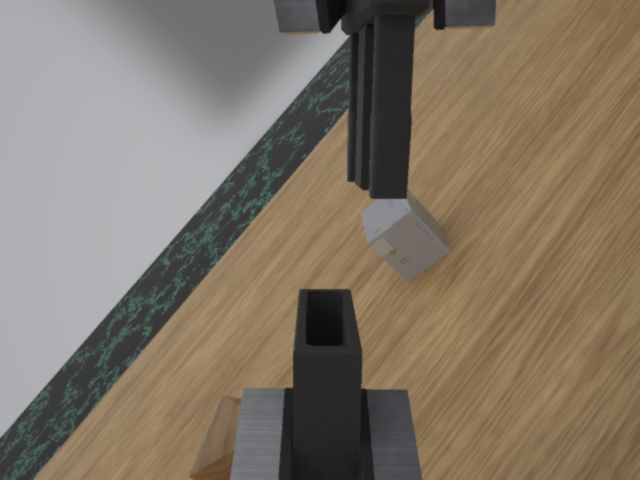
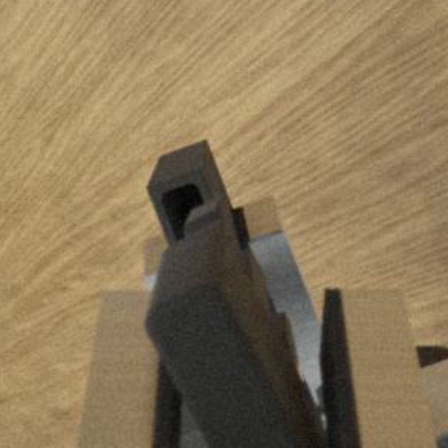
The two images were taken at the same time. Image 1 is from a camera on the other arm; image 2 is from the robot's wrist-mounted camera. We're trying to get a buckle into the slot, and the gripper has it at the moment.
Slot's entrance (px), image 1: (326, 314)
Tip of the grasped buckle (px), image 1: (373, 188)
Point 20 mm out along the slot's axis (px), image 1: (328, 203)
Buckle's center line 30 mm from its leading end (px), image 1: (379, 4)
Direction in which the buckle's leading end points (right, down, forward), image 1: [-0.01, 0.97, 0.23]
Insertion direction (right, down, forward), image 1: [-0.01, 0.97, 0.23]
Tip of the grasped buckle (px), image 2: (241, 268)
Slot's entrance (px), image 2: (204, 257)
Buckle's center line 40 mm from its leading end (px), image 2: (244, 390)
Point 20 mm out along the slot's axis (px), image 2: (199, 297)
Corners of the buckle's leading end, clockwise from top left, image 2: (189, 211), (222, 194), (291, 324), (259, 340)
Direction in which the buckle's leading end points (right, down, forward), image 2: [0.00, -0.11, 0.99]
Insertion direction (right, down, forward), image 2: [0.00, -0.11, 0.99]
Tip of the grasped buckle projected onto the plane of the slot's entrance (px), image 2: (240, 227)
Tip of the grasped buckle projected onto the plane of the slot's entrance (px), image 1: (369, 309)
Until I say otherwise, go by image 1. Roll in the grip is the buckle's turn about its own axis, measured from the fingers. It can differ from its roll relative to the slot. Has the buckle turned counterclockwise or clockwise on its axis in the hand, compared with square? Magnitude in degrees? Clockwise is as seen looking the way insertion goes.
Counterclockwise, 27 deg
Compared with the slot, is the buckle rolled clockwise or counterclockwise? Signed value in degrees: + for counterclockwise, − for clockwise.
7
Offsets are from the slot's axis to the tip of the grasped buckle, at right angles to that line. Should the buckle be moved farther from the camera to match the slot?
No
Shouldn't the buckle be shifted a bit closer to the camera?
Yes
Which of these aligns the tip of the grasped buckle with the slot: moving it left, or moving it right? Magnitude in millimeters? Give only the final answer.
Left, 7.8 mm
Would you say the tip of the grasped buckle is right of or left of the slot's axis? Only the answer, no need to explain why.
Right
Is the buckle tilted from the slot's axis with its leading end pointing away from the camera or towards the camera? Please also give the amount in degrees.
0 deg
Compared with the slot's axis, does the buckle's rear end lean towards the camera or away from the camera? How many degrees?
0 deg
